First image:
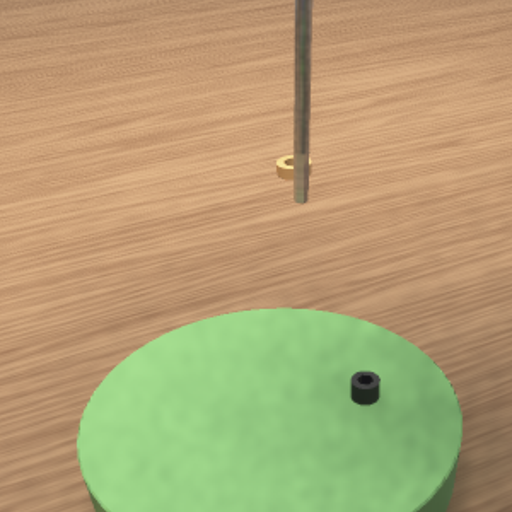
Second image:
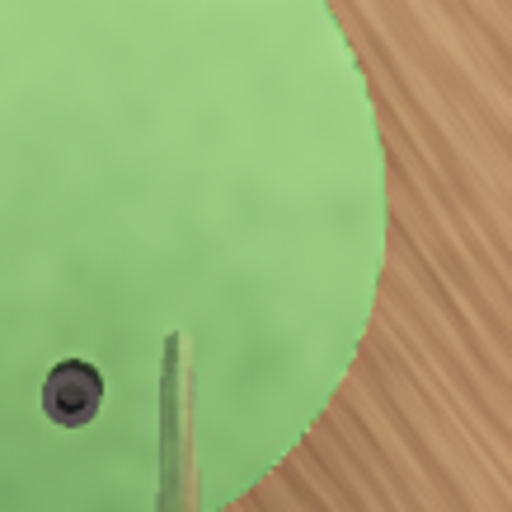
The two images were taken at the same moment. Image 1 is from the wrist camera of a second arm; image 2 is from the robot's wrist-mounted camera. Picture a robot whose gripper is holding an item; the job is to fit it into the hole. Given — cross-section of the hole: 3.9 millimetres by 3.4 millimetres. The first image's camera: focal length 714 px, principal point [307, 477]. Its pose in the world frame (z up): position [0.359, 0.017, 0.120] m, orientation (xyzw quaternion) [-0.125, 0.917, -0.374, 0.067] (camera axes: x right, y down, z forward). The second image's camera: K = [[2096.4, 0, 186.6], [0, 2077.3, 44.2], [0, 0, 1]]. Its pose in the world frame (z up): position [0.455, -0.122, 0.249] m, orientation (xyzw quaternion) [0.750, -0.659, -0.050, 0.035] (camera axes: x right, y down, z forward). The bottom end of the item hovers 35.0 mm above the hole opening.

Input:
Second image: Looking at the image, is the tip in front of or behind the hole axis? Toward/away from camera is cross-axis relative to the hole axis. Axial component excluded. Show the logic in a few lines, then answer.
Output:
The second image: tip at [178, 345], hole at [70, 399]
The first image: tip at [300, 201], hole at [365, 379]
Let g be the gap along the axis, d the offset away from the second image's camera, and s the offset to the right in the second image
s ≈ 9.6 mm
In the second image it looks -7.7 mm out along the axis: 0.3 g + 0.95 d - 0.06 s = -7.7
In the first image it looks 36.6 mm out along the axis: 0.79 g - 0.18 d + 0.58 s = 36.6
Solving: g = 35.1 mm, d = -18.6 mm
Final answer: In front
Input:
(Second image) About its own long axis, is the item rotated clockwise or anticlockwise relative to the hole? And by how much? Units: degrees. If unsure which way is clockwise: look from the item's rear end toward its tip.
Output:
Unclear from this view: probably between 8° clockwise and 32° anticlockwise. A closer look or another angle would help.
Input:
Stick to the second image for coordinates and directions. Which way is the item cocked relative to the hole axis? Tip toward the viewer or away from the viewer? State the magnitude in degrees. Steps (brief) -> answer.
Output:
Tip at [178, 345]
30 mm back along its center line: [178, 458]
If it were straight, that would be at [165, 441]
The difference has a component of 13.7 px away from the viewer
At about 11.87 px/mm, that's 13.7 / 11.87 = 1.2 mm
Its rear end leans asin(1.2 / 30) = 2° that way, so its tip points toward the viewer
Final answer: Toward, 2°
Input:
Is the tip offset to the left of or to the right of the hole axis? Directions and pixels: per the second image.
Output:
Right
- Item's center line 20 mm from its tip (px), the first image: [302, 96]
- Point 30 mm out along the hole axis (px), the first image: [369, 258]
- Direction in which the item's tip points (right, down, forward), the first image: [-0.02, 0.72, 0.69]
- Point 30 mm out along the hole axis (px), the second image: [45, 486]
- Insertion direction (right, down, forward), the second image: [0.03, -0.12, 0.99]
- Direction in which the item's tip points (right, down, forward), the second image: [-0.01, -0.17, 0.99]
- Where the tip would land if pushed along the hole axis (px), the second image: [188, 263]
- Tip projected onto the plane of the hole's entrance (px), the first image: [306, 341]
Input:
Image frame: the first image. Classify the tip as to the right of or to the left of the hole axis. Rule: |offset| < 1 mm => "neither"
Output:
Left
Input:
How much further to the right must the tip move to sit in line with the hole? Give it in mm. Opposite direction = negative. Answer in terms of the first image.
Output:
14.0
